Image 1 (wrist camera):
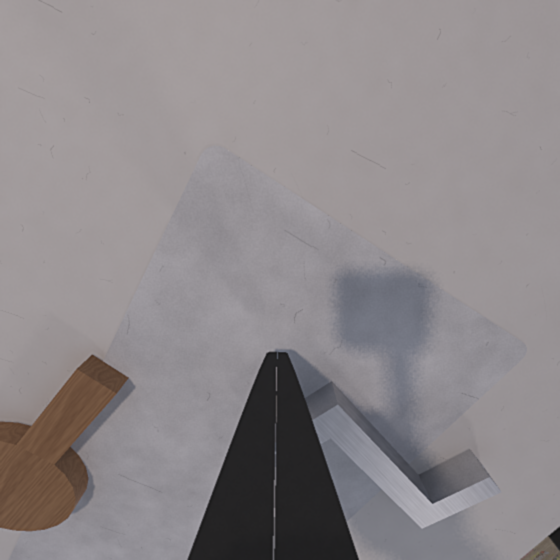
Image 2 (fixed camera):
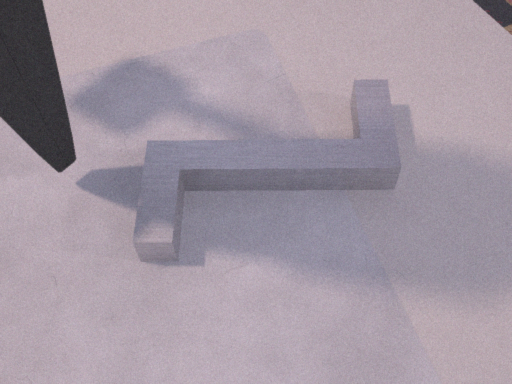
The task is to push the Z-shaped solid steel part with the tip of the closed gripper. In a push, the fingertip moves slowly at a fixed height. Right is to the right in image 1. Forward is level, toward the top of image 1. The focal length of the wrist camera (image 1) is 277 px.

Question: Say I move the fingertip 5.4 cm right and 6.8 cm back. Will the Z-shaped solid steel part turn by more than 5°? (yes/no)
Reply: no

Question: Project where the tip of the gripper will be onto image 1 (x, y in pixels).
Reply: (360, 444)
